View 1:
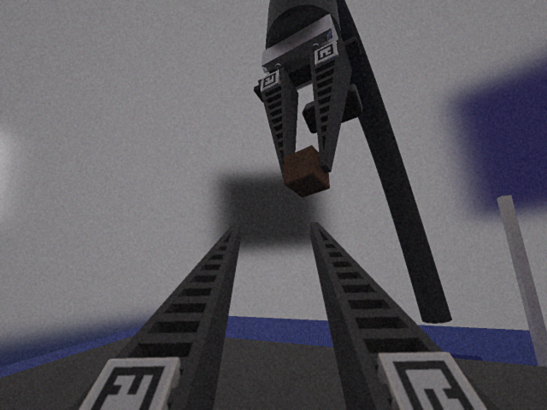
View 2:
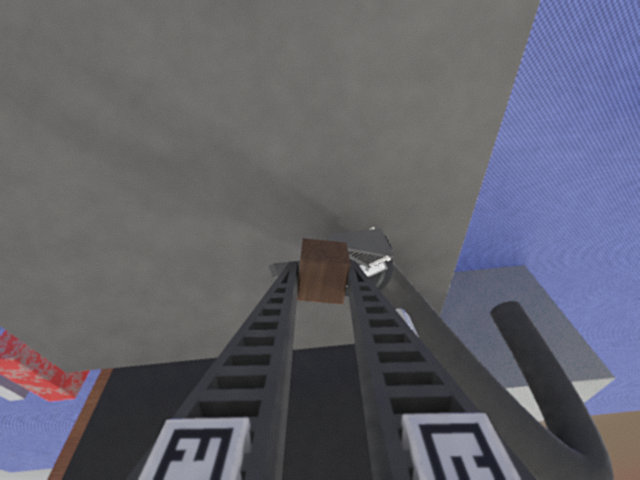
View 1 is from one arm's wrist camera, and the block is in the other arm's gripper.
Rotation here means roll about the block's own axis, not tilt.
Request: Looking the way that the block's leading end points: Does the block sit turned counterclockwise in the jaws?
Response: No
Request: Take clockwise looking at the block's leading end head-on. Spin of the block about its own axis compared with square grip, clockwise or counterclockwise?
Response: Counterclockwise
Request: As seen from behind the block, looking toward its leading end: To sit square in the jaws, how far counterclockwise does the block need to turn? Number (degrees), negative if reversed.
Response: 8
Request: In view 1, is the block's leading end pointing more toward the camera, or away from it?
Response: Toward
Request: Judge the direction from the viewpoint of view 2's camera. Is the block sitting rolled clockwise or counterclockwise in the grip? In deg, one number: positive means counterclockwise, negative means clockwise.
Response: -8
